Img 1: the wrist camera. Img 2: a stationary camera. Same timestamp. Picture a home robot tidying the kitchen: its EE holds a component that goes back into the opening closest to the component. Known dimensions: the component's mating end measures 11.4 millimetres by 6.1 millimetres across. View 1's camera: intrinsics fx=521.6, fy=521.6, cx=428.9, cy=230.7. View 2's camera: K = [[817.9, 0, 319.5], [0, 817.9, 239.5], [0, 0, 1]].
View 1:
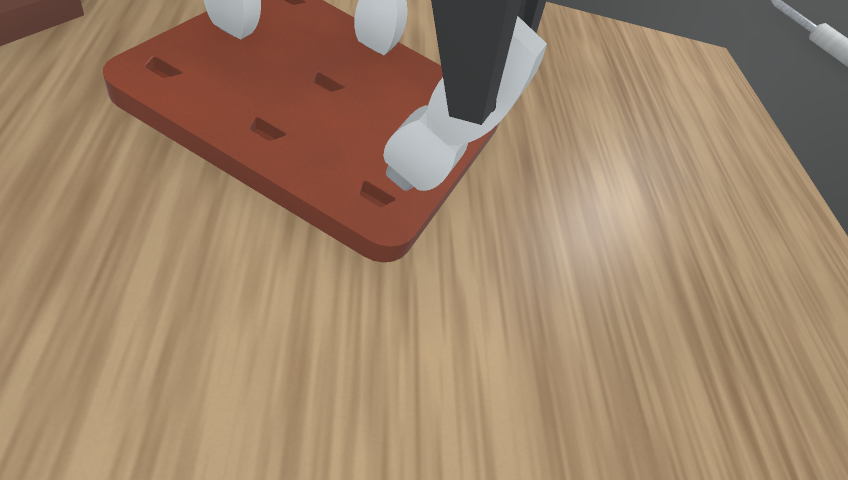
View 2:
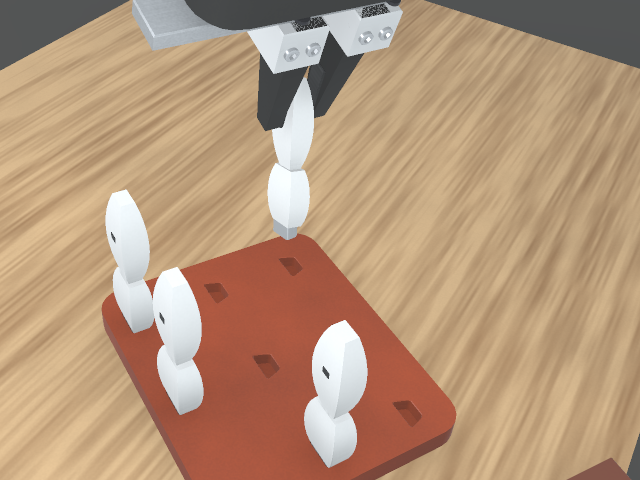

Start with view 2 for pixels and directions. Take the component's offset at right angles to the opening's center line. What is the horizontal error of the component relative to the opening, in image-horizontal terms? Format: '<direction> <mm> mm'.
left 3 mm
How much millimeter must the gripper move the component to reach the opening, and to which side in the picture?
3 mm to the right
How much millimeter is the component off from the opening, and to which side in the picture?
3 mm to the left
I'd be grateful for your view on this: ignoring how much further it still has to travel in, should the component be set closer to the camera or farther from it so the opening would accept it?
closer
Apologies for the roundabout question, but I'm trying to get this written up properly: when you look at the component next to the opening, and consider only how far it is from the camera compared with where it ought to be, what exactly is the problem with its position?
It's too far from the camera
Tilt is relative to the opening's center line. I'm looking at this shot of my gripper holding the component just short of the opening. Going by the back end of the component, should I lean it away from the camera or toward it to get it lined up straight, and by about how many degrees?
Toward the camera, 18.9°
